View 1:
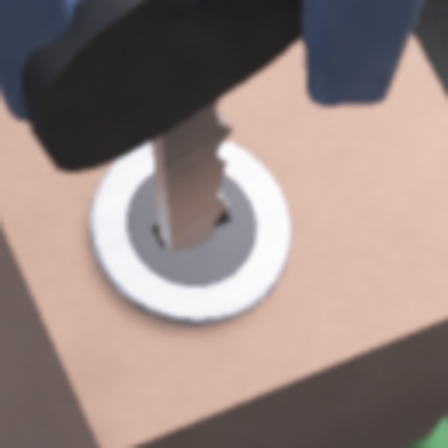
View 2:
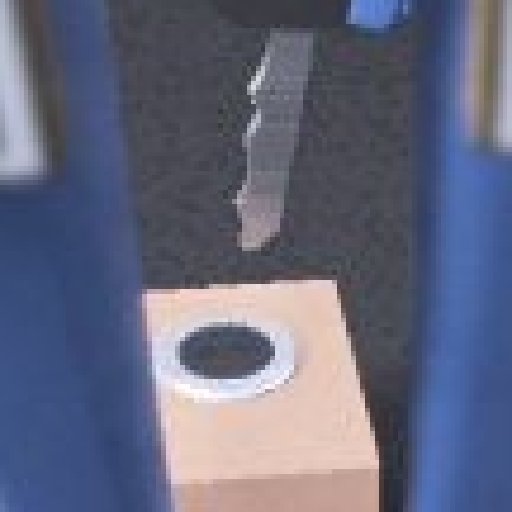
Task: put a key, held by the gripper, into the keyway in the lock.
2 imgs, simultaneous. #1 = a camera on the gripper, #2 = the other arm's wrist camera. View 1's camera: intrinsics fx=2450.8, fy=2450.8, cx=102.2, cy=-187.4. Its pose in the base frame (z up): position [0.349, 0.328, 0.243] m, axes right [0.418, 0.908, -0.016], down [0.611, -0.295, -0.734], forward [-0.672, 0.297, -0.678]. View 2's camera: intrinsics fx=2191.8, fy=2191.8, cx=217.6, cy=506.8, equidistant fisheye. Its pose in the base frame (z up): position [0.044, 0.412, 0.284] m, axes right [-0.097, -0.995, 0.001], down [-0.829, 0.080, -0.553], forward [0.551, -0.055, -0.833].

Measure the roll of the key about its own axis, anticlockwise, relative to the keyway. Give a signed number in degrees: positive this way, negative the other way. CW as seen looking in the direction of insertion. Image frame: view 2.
9
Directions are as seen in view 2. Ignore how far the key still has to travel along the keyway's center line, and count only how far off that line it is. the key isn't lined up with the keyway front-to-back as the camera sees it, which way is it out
back, away from the camera
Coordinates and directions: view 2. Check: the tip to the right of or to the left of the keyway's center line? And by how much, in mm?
Right, 3 mm
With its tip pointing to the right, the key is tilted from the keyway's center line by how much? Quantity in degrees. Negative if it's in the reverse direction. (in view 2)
-10
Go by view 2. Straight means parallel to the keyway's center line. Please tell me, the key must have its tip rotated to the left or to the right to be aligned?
To the right.
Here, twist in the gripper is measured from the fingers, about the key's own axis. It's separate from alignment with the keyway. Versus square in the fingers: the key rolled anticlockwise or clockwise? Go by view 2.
Anticlockwise
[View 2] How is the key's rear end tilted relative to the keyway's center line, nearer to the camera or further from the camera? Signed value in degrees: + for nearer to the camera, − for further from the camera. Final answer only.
0
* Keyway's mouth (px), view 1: [191, 224]
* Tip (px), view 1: [199, 234]
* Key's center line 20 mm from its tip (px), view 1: [194, 154]
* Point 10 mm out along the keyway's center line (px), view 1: [206, 182]
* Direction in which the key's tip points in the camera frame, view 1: [0.05, 0.48, 0.88]
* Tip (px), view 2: [248, 245]
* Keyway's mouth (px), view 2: [225, 351]
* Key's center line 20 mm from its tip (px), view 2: [272, 112]
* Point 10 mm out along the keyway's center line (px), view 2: [224, 288]
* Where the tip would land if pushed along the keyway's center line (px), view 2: [250, 327]
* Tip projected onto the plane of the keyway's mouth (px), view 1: [179, 286]
